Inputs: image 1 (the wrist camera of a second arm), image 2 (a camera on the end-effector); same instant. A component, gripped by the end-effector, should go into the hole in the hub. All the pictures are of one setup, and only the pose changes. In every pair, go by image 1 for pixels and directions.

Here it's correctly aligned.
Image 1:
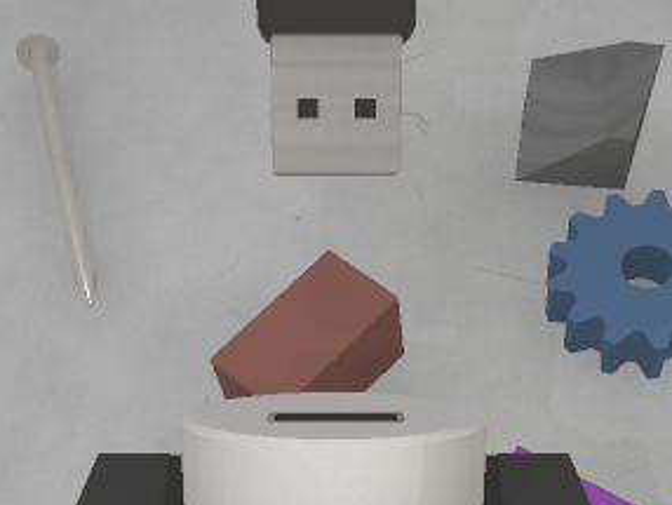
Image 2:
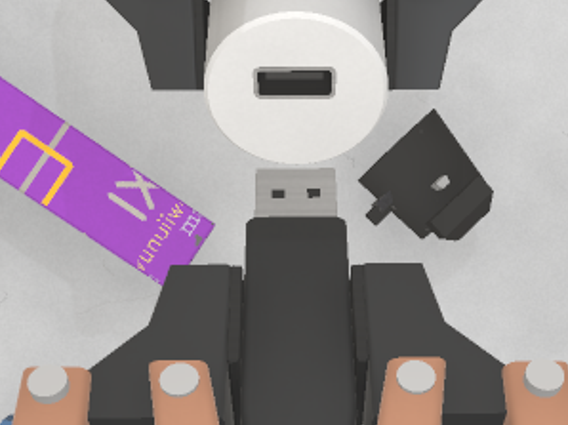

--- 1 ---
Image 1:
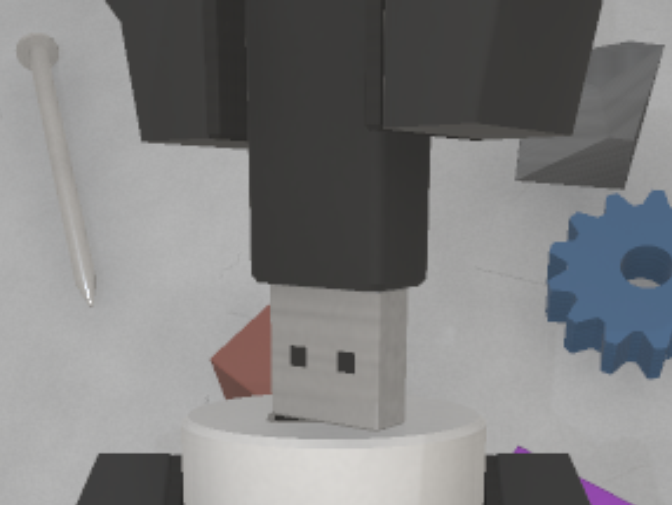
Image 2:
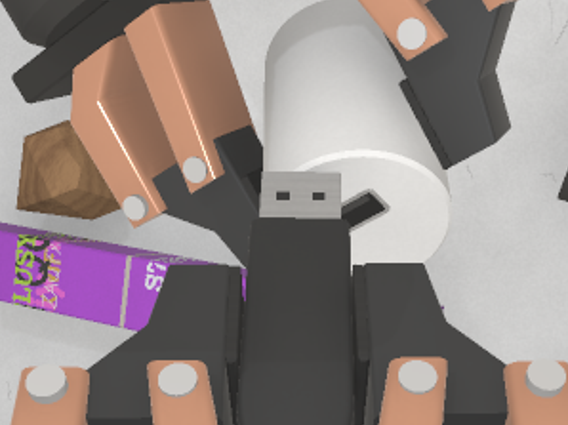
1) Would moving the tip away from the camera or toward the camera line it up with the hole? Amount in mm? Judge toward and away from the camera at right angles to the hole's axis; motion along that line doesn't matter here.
Away, 12.1 mm
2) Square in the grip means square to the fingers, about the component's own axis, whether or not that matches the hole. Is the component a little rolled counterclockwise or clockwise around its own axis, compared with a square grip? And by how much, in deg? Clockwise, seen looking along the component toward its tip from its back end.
0 degrees
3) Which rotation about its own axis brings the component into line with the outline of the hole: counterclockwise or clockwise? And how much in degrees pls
Counterclockwise, 37 degrees
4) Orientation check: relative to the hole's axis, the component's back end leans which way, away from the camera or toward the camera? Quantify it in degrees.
Toward, 3 degrees
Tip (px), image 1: (337,419)

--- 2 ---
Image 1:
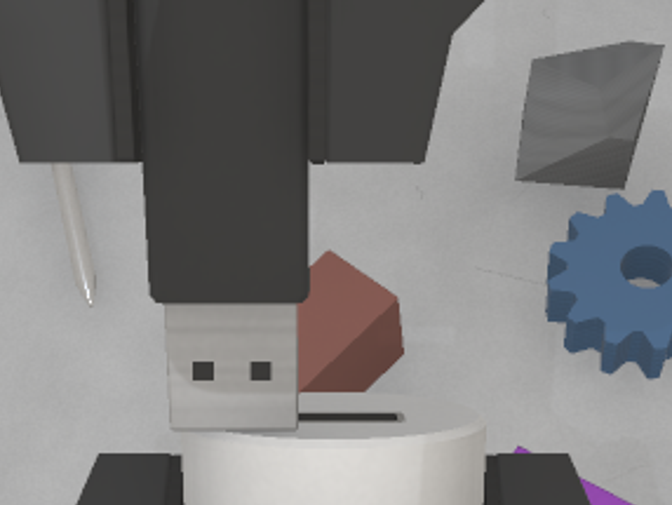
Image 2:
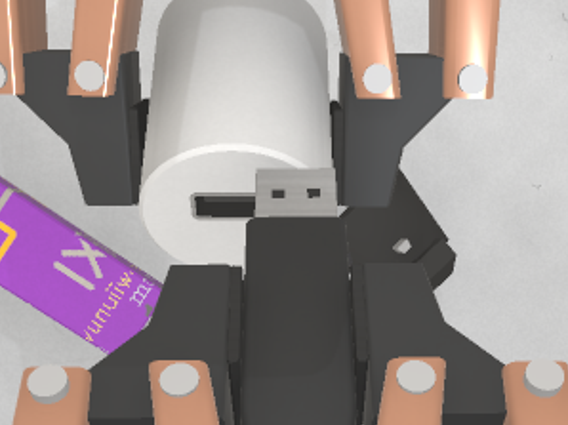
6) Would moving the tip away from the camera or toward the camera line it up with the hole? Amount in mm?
Away, 6.4 mm
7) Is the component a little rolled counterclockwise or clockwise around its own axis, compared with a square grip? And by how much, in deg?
0 degrees
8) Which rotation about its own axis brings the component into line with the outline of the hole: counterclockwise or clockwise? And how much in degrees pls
Clockwise, 1 degree
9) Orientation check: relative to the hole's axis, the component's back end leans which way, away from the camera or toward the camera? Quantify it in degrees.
Toward, 4 degrees
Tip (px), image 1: (235,425)

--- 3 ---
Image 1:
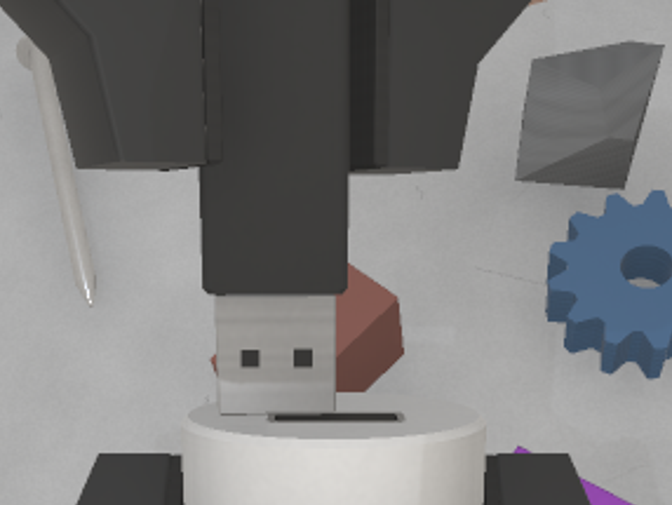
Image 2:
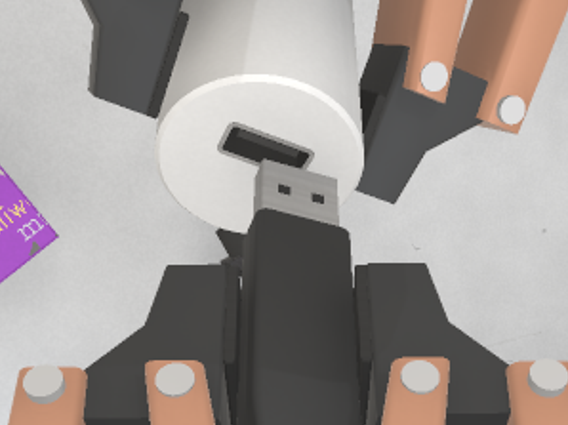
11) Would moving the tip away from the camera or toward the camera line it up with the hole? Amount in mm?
Toward, 2.9 mm
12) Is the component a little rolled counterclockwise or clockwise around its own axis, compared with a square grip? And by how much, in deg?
Clockwise, 20 degrees
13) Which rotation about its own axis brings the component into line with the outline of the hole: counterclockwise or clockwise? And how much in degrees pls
Clockwise, 6 degrees
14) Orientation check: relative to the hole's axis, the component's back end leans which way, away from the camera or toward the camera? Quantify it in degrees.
0 degrees
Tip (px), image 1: (276,411)

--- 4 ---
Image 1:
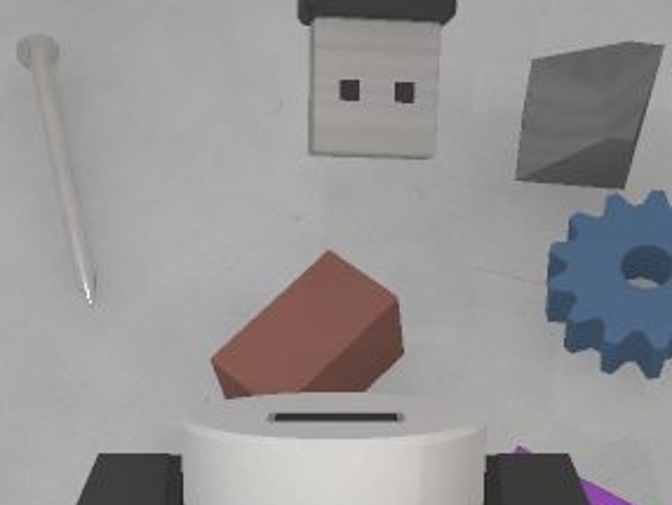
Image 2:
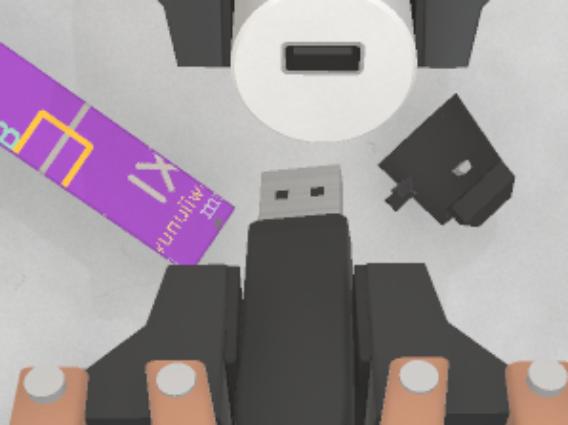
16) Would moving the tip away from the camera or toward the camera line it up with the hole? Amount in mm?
Toward, 3.4 mm
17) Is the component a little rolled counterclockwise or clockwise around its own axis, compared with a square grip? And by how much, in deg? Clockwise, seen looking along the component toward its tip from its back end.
Counterclockwise, 9 degrees
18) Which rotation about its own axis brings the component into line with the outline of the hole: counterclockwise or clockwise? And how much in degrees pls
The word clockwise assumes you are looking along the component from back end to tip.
Clockwise, 9 degrees
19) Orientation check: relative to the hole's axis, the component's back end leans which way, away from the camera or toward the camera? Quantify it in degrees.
0 degrees
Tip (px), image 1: (370,156)

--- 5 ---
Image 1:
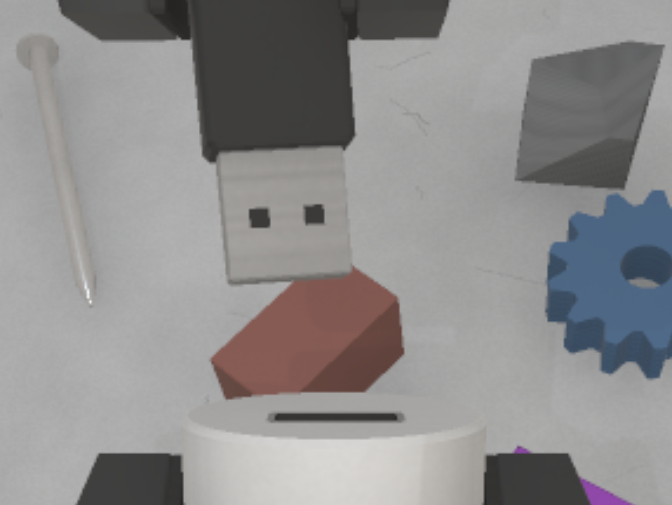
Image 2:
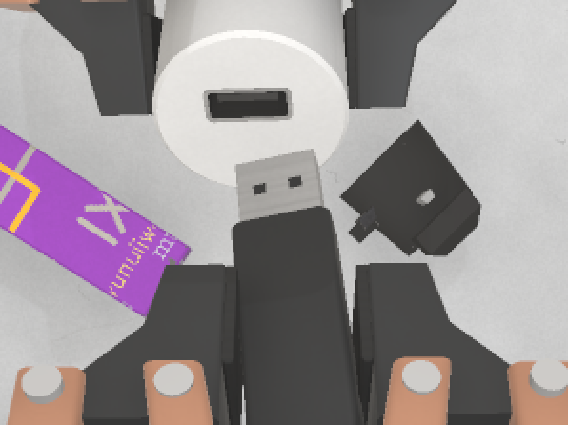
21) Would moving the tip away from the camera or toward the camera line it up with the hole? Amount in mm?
Toward, 0.7 mm
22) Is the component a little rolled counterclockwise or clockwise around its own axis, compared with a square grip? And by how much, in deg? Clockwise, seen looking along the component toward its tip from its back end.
Counterclockwise, 11 degrees
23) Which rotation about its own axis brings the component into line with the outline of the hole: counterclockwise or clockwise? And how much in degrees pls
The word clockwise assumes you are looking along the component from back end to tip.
Clockwise, 10 degrees
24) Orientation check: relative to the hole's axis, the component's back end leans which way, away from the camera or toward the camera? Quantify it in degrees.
Away, 8 degrees
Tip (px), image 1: (289,279)
